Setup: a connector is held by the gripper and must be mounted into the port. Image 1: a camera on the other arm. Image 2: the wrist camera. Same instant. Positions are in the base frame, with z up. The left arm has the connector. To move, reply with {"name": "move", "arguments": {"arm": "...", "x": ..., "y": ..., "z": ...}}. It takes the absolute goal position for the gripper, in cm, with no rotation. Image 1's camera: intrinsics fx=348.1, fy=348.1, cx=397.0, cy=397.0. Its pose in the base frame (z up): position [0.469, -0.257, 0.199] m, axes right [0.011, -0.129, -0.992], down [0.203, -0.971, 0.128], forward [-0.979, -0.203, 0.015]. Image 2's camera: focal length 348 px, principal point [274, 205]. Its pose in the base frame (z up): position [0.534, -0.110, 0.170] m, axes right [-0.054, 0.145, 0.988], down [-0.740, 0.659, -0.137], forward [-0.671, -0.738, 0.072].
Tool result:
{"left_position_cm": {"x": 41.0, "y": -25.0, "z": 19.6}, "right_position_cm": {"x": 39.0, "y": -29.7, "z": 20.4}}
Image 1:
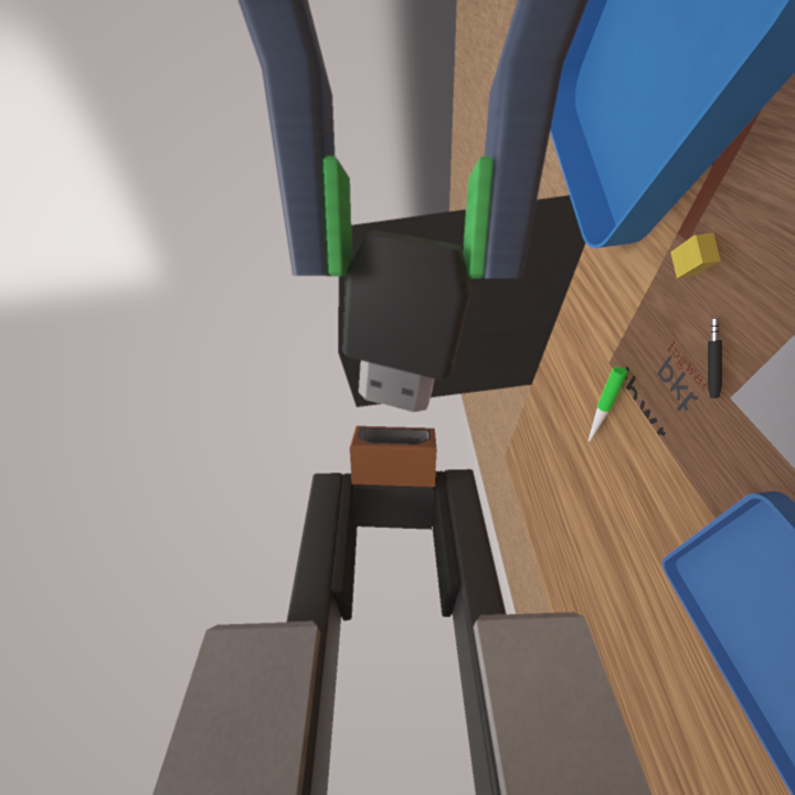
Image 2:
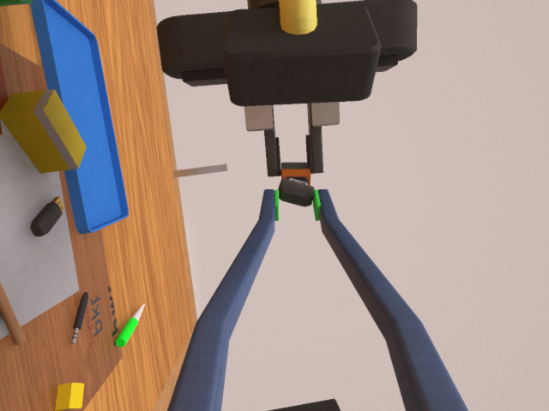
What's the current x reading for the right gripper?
39.0
